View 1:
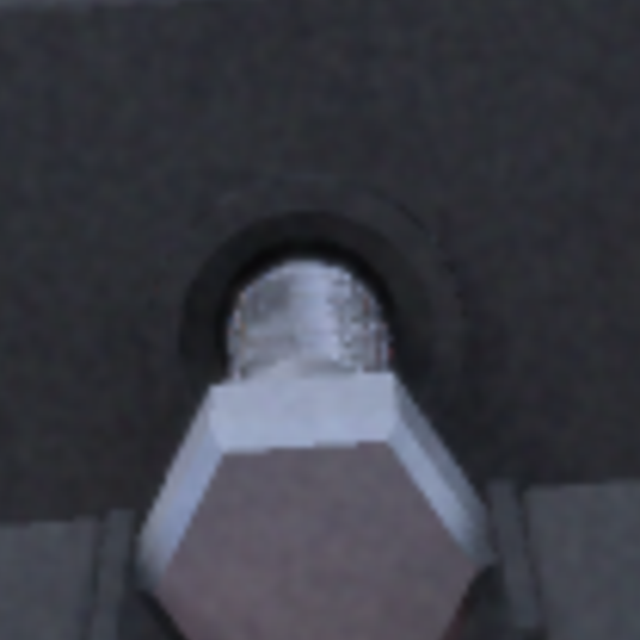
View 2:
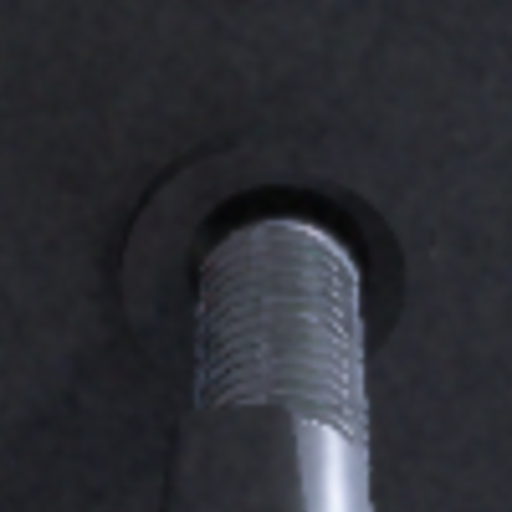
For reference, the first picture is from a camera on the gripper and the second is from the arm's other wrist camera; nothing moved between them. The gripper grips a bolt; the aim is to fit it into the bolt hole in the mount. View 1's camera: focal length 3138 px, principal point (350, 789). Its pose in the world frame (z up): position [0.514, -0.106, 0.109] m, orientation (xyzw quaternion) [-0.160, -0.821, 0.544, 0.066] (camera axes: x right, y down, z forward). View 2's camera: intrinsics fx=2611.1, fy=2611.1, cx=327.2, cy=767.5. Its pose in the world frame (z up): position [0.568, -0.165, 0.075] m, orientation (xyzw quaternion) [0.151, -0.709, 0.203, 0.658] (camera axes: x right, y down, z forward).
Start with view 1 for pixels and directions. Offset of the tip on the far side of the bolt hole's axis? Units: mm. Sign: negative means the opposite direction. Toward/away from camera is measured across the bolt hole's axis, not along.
0.0
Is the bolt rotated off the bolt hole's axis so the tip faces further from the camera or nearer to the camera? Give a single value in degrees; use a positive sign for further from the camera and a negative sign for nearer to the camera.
0
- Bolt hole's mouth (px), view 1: (307, 339)
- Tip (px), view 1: (307, 340)
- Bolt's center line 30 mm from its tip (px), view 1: (314, 543)
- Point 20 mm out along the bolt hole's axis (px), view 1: (310, 465)
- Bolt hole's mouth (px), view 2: (278, 285)
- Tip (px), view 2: (278, 287)
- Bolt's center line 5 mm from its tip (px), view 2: (278, 344)
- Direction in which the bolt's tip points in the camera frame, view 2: [-0.02, -0.68, 0.74]
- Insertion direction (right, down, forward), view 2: [-0.02, -0.68, 0.74]
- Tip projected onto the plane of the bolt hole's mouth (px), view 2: (278, 285)
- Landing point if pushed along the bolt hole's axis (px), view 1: (307, 339)
